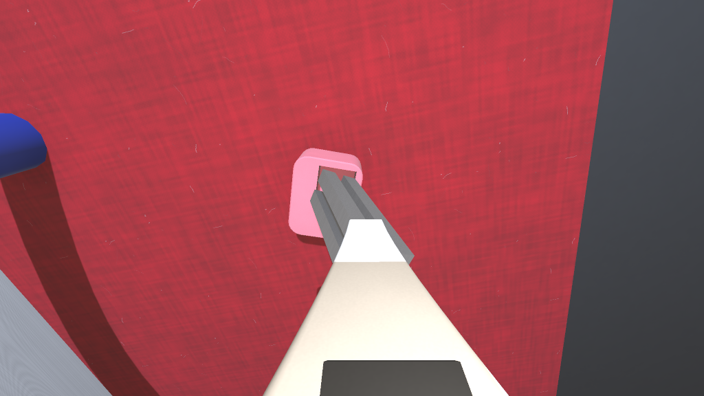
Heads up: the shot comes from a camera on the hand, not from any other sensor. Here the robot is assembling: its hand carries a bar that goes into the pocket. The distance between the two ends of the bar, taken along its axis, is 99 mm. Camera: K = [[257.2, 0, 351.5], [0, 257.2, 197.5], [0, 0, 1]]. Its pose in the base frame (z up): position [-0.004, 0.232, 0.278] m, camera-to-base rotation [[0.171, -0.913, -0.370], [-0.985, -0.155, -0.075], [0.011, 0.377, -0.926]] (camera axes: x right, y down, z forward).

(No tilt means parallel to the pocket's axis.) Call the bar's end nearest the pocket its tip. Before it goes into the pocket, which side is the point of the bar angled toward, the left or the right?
It's angled toward the left.
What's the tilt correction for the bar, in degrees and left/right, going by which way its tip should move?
19° right
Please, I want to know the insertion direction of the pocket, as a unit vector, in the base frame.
[0.00, 0.00, -1.00]
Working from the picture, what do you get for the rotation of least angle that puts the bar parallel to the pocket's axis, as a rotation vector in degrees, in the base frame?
[-19, 5, 0]
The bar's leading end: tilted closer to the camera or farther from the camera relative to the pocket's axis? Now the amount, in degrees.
Closer, 5°
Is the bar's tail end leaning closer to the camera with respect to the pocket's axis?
No
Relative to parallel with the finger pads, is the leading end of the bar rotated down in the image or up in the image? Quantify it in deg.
Up, 5°
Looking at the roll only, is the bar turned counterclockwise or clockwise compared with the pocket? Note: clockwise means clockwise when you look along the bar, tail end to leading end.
Clockwise
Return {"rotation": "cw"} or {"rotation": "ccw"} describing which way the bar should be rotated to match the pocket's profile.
{"rotation": "ccw"}
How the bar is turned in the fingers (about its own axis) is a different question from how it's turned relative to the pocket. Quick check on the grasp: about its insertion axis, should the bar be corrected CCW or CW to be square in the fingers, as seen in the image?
CCW
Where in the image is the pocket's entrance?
[335, 186]
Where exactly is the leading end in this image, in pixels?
[332, 189]
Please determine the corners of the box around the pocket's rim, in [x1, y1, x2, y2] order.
[314, 165, 356, 205]
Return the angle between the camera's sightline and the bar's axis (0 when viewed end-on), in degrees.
31°
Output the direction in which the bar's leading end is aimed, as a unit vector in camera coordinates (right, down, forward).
[-0.31, -0.48, 0.82]
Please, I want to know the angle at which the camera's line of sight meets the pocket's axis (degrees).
20°
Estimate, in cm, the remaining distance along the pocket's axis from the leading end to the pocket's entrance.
Can't tell exactly at this size: roughly 0 to 1.2 cm. A closer look would help.
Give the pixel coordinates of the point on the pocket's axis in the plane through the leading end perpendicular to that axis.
[334, 188]
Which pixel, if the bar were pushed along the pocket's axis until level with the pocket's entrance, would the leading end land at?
[333, 187]
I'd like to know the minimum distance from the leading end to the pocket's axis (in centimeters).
0.2 cm
